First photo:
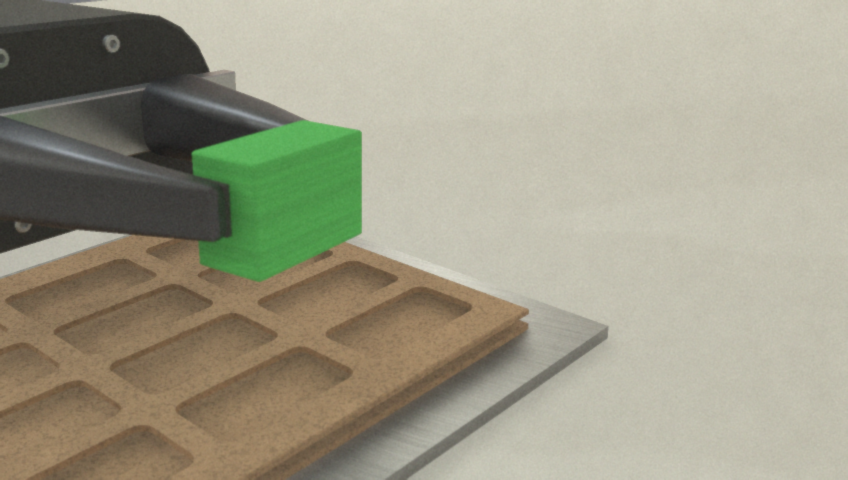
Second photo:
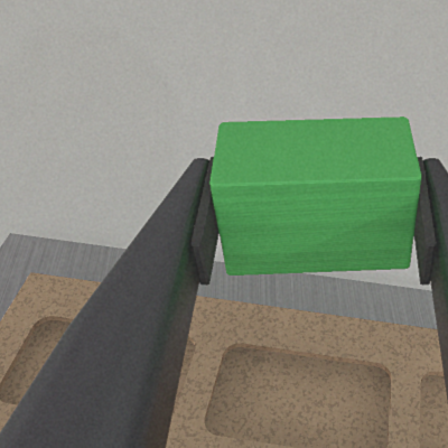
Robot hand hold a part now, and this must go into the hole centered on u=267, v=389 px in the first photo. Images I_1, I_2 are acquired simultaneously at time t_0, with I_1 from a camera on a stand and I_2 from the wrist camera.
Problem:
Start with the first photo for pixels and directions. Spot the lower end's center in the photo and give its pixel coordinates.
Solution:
(284,248)
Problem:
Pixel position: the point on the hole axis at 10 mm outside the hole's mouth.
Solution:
(263,356)
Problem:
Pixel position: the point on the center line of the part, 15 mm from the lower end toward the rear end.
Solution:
(282,187)
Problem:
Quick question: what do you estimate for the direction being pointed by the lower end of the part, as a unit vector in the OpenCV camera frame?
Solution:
[-0.02, 0.94, 0.35]
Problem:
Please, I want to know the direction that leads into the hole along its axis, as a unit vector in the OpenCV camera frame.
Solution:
[0.02, 0.92, 0.39]
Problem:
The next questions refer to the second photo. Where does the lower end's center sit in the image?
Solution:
(317,239)
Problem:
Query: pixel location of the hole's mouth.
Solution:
(301,397)
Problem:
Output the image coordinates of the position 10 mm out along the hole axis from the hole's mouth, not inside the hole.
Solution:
(302,376)
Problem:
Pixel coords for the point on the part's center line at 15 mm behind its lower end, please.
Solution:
(316,189)
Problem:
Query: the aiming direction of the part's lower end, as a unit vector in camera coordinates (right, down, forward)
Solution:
[0.00, 0.76, 0.65]
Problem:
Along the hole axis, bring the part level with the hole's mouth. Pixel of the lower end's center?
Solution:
(311,350)
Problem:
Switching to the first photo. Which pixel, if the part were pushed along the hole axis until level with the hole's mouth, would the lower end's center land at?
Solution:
(298,408)
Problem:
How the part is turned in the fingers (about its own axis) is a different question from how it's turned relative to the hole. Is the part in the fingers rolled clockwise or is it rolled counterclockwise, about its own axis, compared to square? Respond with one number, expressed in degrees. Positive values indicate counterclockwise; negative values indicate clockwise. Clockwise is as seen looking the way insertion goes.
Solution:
3
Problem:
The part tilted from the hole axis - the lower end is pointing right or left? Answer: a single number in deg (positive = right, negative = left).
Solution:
-3
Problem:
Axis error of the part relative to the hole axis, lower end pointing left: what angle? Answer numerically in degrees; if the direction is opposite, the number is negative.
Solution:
3
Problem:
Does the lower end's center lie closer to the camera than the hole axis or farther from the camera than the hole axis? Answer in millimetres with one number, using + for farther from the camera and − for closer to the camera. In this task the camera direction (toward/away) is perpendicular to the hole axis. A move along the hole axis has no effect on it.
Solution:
-10.8
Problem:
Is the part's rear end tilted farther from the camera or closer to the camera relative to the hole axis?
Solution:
farther
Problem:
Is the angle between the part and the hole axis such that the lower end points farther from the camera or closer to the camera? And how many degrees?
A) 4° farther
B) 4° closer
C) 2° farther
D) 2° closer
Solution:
D
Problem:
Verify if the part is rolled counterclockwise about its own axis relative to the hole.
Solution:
yes
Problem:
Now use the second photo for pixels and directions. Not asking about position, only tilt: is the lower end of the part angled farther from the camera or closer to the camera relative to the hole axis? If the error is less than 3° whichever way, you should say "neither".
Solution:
neither
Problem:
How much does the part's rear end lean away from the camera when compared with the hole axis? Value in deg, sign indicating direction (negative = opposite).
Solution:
0
